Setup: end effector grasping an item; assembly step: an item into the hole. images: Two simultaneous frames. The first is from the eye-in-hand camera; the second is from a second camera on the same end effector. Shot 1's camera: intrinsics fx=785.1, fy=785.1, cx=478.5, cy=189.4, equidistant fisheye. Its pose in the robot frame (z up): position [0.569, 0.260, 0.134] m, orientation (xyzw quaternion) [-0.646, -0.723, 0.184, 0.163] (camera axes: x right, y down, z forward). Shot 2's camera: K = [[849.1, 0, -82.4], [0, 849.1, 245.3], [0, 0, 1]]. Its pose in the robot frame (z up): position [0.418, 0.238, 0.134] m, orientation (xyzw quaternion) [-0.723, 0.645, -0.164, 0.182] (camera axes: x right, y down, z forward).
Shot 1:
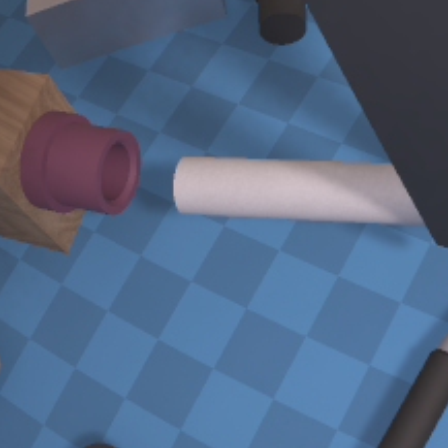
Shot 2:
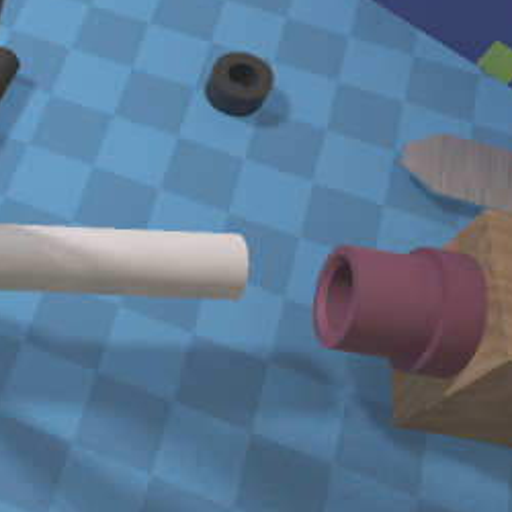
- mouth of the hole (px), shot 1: (119, 172)
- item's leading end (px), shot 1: (184, 185)
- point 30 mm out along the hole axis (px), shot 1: (233, 193)
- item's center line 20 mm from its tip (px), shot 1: (270, 188)
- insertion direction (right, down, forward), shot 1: [-0.98, -0.16, 0.09]
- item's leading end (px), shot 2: (235, 267)
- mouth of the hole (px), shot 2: (334, 296)
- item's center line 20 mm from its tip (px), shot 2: (130, 262)
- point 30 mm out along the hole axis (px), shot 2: (175, 270)
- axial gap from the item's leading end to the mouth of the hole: 19.3 mm
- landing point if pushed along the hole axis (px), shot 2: (340, 284)
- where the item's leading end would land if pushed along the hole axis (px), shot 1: (112, 172)
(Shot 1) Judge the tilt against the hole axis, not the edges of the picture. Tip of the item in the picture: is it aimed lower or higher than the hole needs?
lower
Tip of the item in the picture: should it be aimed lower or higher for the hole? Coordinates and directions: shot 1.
higher
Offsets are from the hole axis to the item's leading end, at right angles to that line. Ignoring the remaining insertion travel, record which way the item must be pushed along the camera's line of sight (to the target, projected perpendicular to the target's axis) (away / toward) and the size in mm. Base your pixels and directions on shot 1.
Away, 3.0 mm
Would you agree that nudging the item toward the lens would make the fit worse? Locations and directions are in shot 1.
Yes
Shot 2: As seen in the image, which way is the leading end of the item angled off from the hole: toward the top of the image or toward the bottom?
top
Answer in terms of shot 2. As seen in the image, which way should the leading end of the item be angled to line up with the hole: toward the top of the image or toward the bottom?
bottom
